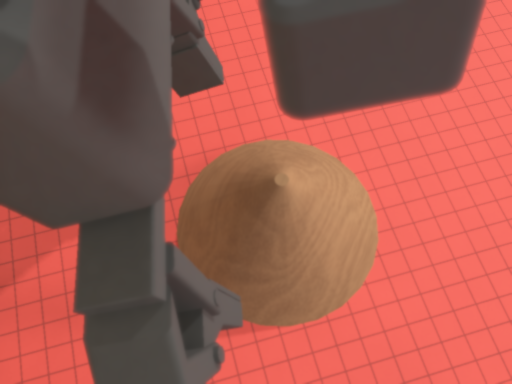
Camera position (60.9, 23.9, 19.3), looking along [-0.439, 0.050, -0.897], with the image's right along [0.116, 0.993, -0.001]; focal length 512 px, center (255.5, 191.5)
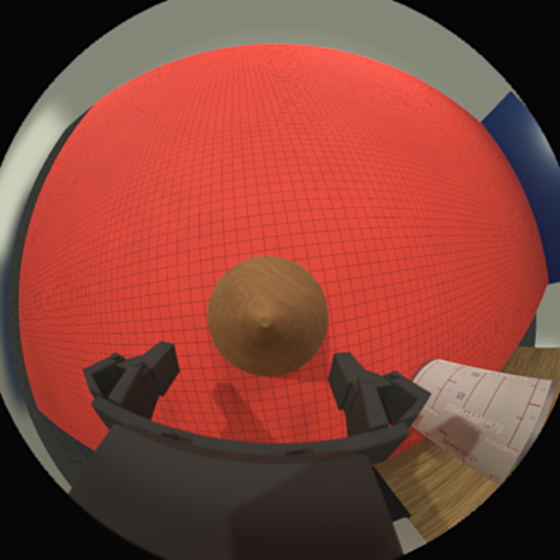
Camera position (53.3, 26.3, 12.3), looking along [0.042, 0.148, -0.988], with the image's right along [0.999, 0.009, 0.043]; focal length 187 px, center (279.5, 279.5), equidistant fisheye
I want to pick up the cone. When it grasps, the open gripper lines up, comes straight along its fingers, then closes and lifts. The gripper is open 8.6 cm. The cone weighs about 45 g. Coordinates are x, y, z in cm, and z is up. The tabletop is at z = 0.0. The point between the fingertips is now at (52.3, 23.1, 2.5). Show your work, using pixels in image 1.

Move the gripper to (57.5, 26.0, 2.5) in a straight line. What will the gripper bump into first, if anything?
Path of the gripper's tip: (207, 186) to (308, 319)
Height above the table: 2.5 cm to 2.5 cm
After 4.2 cm, a finger hits the cone at (264, 162).
Answer: The cone
